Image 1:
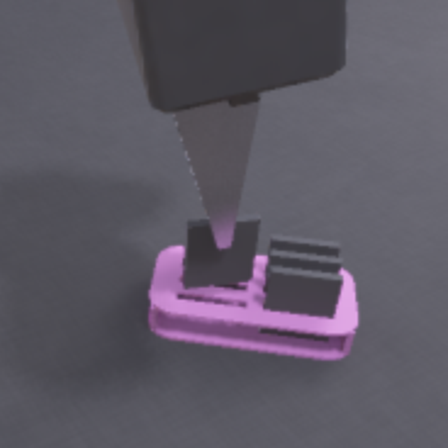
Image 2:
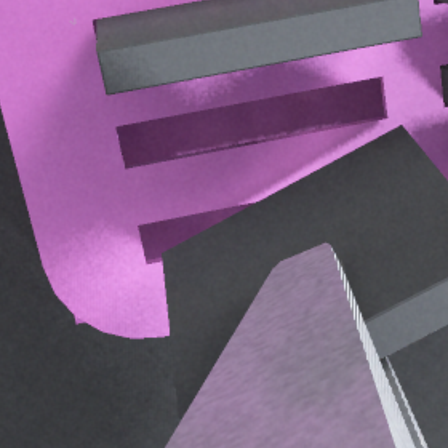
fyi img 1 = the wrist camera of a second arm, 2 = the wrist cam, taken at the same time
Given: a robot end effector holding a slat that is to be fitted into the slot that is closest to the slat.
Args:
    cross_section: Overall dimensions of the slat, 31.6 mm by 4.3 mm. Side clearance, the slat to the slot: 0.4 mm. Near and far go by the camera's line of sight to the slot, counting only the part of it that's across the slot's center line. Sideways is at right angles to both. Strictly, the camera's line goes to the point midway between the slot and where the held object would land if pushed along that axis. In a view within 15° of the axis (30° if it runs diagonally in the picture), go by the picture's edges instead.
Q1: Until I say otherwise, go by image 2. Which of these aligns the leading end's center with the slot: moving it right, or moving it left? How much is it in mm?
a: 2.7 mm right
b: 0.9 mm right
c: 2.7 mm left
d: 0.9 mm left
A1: c
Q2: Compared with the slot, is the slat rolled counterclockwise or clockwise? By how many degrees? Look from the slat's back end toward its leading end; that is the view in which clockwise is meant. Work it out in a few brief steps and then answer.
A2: Across its leading end, its midline runs from [170, 266] to [408, 139]
Matched to the slot, that would run from [154, 229] to [419, 179]
So it's rolled about 19° counterclockwise
=> 19° counterclockwise
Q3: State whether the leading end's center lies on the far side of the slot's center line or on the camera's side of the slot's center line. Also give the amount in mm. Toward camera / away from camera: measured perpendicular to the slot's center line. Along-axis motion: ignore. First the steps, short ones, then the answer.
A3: Image 2: leading end at [288, 203], slot at [270, 219]
Image 1: leading end at [217, 282], slot at [211, 299]
Let g be the gap along the axis, d the offset away from image 2's camera, and s the offset to the right in image 2
s ≈ 2.7 mm
In image 2 it looks -0.7 mm out along the axis: 0.32 g + 0.95 d - 0.03 s = -0.7
In image 1 it looks 8.1 mm out along the axis: 0.77 g - 0.6 d + 0.21 s = 8.1
Solving: g = 7.3 mm, d = -3.1 mm
=> 3.1 mm to the camera's side
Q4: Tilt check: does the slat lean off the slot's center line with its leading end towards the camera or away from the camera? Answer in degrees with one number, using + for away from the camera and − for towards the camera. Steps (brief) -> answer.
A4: Leading end at [288, 203]
10 mm back along its center line: [301, 236]
If it were straight, that would be at [303, 229]
The difference has a component of 6.1 px away from the camera
At about 8.65 px/mm, that's 6.1 / 8.65 = 0.7 mm
Its back end leans asin(0.7 / 10) = 4° that way, so its leading end points towards the camera
=> -4
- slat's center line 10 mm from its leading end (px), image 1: [218, 266]
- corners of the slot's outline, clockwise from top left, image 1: [177, 291], [247, 300], [246, 307], [175, 298]
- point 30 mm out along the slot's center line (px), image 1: [218, 246]
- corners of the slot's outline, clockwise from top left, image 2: [137, 225], [394, 174], [399, 213], [146, 264]
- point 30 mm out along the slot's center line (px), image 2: [315, 306]
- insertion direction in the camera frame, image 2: [-0.17, -0.37, 0.91]
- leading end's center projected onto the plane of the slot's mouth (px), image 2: [278, 187]
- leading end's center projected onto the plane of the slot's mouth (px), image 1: [215, 294]
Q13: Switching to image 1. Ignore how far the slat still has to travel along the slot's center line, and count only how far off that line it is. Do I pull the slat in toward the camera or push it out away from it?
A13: Pull it in toward the camera, 3.8 mm.
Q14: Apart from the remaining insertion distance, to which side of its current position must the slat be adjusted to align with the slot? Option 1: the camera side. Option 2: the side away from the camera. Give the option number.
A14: 1
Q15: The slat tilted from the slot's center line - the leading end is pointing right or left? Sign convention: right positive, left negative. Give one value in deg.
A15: +2
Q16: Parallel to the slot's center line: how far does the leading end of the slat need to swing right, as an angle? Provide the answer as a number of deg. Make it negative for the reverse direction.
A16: -2
